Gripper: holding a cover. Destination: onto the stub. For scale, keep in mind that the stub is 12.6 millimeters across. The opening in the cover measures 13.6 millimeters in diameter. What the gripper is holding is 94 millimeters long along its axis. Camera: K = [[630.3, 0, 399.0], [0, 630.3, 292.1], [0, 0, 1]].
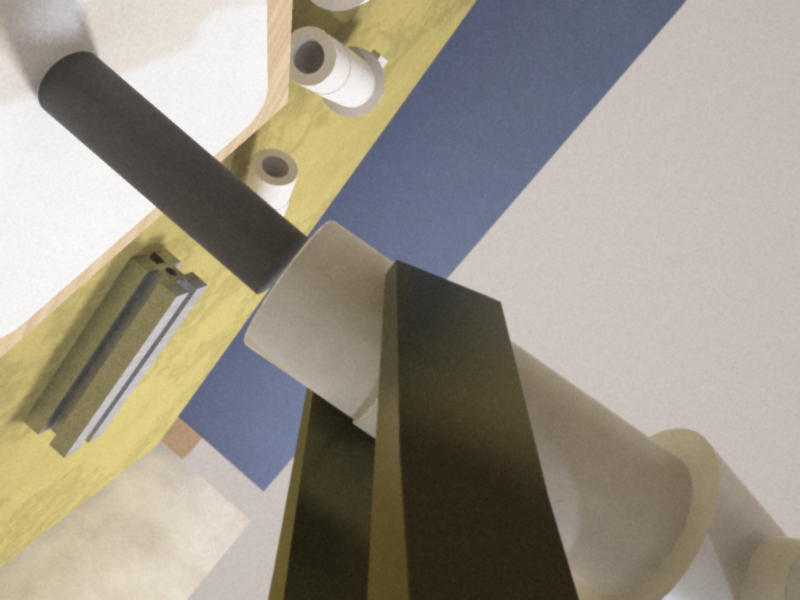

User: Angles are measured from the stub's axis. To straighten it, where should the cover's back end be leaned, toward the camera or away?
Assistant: It should be leaned toward the camera.
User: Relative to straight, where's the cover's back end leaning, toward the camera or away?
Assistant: It's leaning away from the camera.
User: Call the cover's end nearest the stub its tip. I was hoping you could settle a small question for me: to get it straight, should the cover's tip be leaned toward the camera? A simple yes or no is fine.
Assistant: No
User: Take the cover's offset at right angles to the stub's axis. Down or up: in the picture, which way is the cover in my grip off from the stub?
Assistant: down
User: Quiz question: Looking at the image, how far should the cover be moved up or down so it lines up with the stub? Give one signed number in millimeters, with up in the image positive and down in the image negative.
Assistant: +1 mm
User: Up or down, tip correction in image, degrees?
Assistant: Up 6.0°
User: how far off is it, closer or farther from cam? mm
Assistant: closer, 6 mm
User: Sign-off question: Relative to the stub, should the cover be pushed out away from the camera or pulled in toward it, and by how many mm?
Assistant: Out away from the camera, 6 mm
